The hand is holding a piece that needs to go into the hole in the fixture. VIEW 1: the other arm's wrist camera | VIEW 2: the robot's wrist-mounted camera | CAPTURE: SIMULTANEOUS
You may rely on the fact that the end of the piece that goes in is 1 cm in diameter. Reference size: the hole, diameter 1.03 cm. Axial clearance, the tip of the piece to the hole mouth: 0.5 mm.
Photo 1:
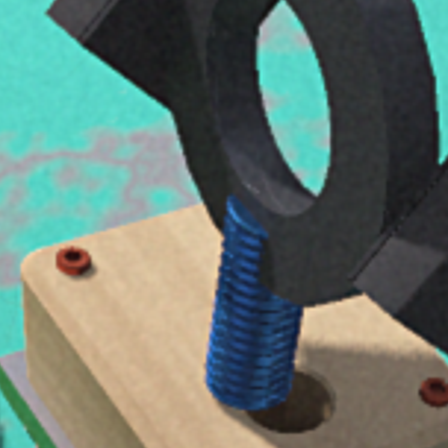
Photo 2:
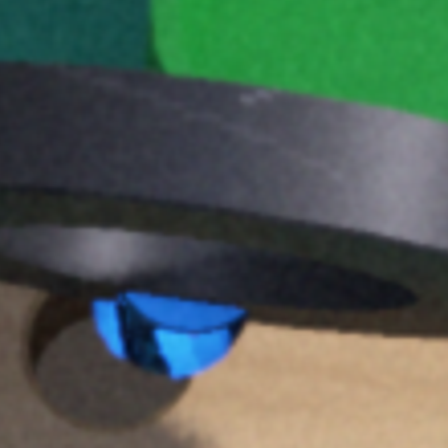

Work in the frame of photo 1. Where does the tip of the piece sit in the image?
[247, 383]
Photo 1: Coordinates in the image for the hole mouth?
[287, 397]
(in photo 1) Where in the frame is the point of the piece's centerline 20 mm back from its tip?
[268, 247]
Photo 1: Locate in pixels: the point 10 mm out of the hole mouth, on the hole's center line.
[294, 336]
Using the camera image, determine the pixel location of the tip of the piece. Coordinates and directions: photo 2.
[171, 300]
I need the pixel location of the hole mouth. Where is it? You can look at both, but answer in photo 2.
[110, 344]
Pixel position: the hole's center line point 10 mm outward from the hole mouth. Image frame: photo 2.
[111, 315]
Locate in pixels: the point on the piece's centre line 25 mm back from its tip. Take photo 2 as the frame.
[192, 248]
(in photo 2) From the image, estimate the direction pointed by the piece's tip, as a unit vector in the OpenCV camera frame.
[-0.04, 0.20, 0.98]
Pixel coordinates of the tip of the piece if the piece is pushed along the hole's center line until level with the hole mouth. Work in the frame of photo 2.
[171, 301]
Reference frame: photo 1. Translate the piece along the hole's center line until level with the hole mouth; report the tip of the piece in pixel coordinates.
[246, 386]
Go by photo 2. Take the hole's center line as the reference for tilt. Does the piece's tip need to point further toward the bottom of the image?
Yes
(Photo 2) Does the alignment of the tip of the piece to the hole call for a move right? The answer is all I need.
No
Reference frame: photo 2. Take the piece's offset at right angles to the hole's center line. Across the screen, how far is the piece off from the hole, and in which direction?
4 mm to the right
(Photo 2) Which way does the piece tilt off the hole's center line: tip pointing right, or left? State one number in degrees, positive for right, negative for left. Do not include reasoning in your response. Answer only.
-1
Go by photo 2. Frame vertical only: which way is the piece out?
Toward the top
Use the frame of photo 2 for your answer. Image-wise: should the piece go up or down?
Down
